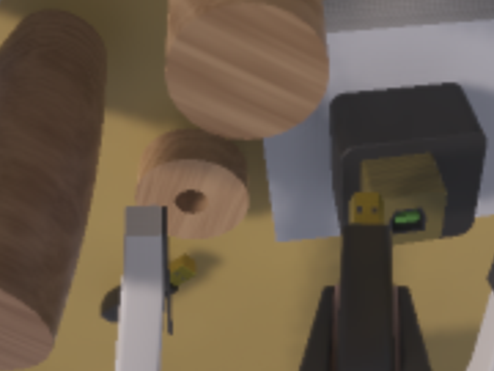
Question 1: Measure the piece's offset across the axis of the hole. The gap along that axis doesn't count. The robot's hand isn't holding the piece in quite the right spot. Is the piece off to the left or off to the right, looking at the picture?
It's off to the left.

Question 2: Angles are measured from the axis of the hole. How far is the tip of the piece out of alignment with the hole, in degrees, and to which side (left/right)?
10 degrees, right

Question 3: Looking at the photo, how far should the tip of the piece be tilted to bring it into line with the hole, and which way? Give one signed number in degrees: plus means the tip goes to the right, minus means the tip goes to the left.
-10°

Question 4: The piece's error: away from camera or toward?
Toward the camera.

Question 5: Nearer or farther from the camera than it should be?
nearer

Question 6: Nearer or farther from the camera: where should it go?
farther
